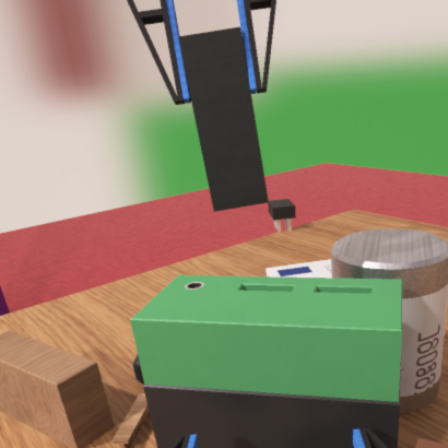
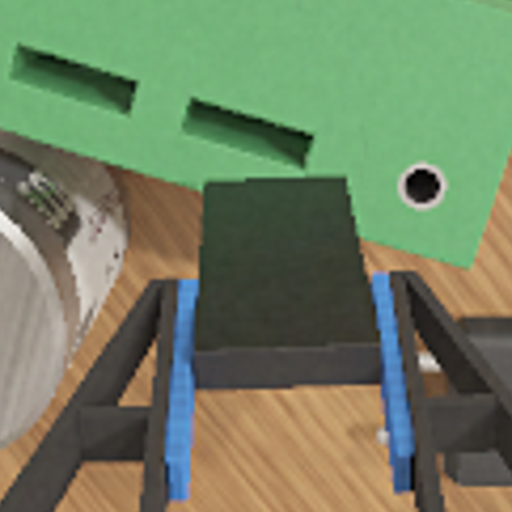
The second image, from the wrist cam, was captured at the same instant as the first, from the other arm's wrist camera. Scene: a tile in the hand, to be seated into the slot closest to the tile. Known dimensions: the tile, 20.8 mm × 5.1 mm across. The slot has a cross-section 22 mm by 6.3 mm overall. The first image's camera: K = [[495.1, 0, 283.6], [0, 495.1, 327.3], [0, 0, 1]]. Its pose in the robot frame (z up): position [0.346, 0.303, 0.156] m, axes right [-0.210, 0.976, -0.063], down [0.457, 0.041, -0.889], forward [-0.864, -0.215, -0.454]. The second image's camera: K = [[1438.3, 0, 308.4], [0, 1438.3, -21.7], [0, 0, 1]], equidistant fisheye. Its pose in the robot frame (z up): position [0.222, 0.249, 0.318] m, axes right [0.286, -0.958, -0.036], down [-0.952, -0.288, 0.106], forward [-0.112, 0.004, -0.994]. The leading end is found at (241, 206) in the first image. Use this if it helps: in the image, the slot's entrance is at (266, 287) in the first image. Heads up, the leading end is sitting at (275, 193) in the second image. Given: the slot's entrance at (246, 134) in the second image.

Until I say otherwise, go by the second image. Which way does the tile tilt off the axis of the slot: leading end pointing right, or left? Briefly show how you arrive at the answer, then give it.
Leading end at (275, 193)
50 mm back along its center line: (286, 339)
If it were straight, that would be at (249, 303)
The difference has a component of 36.1 px right
At about 8.74 px/mm, that's 36.1 / 8.74 = 4.1 mm
Its tail end leans asin(4.1 / 50) = 5° that way, so its leading end points left
So: left
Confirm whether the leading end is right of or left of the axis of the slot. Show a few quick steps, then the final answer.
Leading end at (275, 193), slot at (246, 134)
Gap along the axis ≈ 33.1 mm
Pushed straight in, it lands at (286, 144)
Its miss has a component of 40.7 px right
Scale that way ≈ 5.87 px/mm
Offset = 40.7 / 5.87 = 6.9 mm
So: right
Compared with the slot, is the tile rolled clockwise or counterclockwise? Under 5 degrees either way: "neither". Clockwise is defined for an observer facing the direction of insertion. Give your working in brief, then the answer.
Across its leading end, its midline runs from (205, 195) to (345, 190)
Matched to the slot, that would run from (207, 175) to (342, 211)
So it's rolled about 18° counterclockwise
So: counterclockwise
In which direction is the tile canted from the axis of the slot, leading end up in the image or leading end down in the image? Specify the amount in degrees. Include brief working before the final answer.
Leading end at (275, 193)
50 mm back along its center line: (286, 339)
If it were straight, that would be at (249, 303)
The difference has a component of 36.1 px down in the image
At about 8.17 px/mm, that's 36.1 / 8.17 = 4.4 mm
Its tail end leans asin(4.4 / 50) = 5° that way, so its leading end points up in the image
So: 5 degrees up
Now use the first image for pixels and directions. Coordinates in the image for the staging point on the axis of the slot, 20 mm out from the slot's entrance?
(262, 239)
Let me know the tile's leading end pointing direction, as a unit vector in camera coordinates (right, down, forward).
[0.15, 0.91, 0.38]
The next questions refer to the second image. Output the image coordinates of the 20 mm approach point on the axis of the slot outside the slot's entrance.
(236, 161)
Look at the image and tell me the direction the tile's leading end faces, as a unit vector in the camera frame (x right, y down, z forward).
[-0.05, -0.19, 0.98]
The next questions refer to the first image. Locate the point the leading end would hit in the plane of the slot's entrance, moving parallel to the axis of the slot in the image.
(249, 287)
